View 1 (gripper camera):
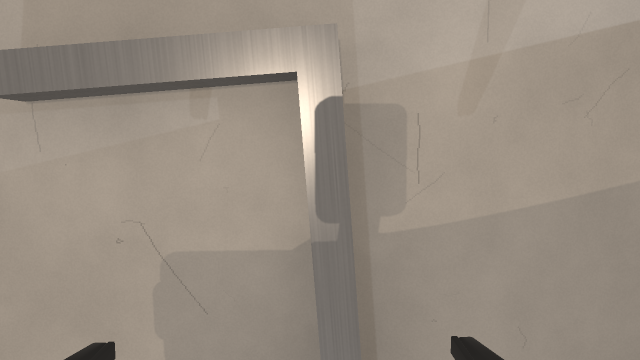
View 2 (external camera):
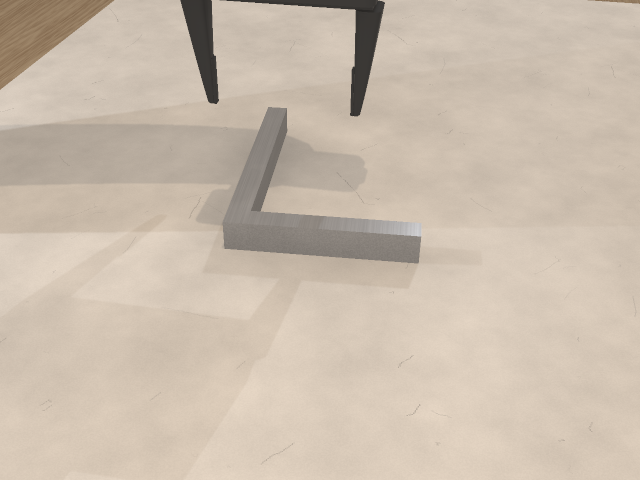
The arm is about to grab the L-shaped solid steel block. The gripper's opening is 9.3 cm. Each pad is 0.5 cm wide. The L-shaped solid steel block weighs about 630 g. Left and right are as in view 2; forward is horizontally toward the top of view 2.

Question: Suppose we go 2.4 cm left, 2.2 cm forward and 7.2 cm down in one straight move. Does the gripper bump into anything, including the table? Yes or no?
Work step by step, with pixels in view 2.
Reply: Path of the gripper's tip: (283, 108) to (254, 183)
Height above the table: 5.3 cm to -1.9 cm
After 6.0 cm, a finger hits the table at (198, 160).
Answer: Yes
